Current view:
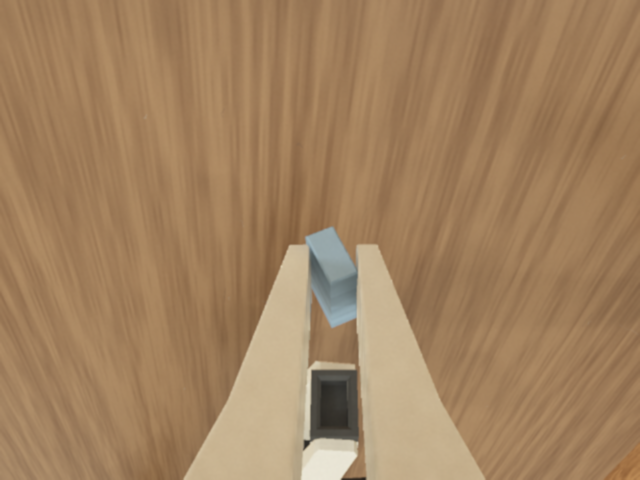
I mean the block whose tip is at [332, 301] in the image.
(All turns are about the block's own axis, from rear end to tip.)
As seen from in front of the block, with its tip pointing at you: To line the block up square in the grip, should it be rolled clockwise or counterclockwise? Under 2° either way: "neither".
counterclockwise
